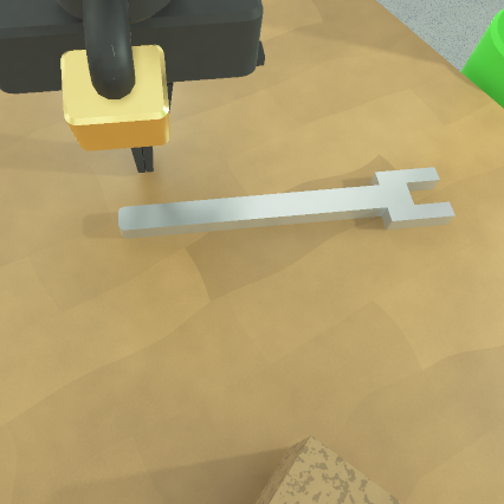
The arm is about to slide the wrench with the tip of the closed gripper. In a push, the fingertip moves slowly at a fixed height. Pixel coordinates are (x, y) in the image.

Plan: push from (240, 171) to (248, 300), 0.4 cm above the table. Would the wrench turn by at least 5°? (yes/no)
yes

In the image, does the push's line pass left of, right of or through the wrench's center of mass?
Left of it

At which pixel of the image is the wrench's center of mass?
(297, 207)

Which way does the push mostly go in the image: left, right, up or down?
down
